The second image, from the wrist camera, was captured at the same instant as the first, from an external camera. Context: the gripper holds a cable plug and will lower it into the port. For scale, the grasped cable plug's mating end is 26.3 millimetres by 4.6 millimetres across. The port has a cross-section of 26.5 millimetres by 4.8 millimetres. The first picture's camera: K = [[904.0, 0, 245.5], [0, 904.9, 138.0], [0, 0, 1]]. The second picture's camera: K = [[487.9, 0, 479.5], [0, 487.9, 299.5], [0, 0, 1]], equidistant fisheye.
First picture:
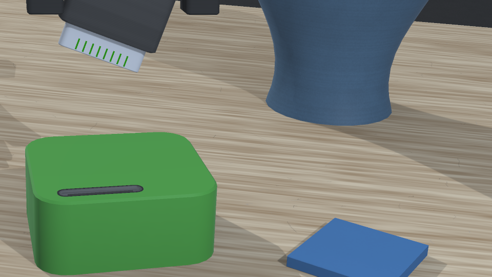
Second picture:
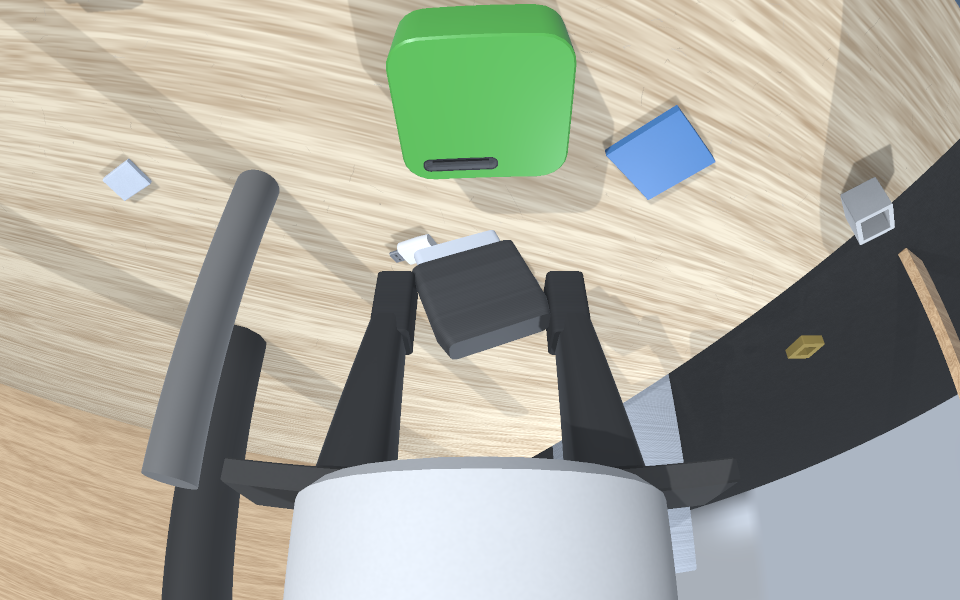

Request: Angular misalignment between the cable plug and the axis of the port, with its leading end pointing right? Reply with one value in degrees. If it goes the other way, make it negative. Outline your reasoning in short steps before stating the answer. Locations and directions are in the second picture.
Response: Leading end at x=455, y=244
30 mm back along its center line: x=491, y=317
If it were straight, that would be at x=452, y=329
The difference has a component of 38.9 px right
At about 3.74 px/mm, that's 38.9 / 3.74 = 10.4 mm
Its rear end leans asin(10.4 / 30) = 20° that way, so its leading end points left
So: -20

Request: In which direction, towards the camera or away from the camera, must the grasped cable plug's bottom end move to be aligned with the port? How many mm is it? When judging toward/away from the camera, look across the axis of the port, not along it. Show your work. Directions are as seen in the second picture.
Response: The second picture: leading end at x=455, y=244, port at x=460, y=164
The first picture: leading end at x=98, y=58, port at x=100, y=190
Let g be the gap along the axis, d the offset away from the second picture's camera, and s the offset to the right in the second picture
s ≈ -0.8 mm
In the second picture it looks 24.3 mm out along the axis: 0.65 g + 0.76 d = 24.3
In the first picture it looks 41.0 mm out along the axis: 0.91 g - 0.4 d + 0.02 s = 41.0
Solving: g = 43.0 mm, d = -4.8 mm
So: Away, 4.8 mm

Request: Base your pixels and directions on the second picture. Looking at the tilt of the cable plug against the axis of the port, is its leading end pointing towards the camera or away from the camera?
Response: Away
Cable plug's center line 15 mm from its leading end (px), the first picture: x=115, y=12
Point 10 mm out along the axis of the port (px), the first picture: x=100, y=161
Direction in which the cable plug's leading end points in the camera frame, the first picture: [-0.38, 0.91, 0.15]
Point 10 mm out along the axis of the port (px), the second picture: x=459, y=182
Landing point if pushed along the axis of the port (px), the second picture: x=458, y=155
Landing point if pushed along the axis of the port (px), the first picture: x=97, y=185

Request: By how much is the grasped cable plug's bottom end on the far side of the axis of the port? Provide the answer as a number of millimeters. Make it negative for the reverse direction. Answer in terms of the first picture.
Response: 4.4
